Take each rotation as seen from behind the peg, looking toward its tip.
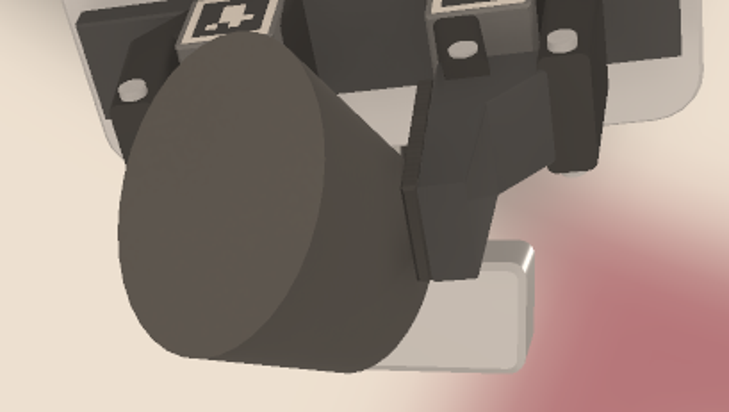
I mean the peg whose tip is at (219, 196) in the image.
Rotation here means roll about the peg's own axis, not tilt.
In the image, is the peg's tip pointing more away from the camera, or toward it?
toward

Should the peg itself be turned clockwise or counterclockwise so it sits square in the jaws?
clockwise
